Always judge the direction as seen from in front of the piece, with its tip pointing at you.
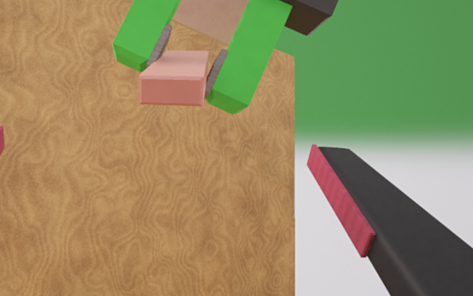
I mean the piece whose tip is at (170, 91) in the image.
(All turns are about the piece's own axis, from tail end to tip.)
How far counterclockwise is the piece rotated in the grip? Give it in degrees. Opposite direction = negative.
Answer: +24
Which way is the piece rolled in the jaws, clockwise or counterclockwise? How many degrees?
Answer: Counterclockwise, 24°
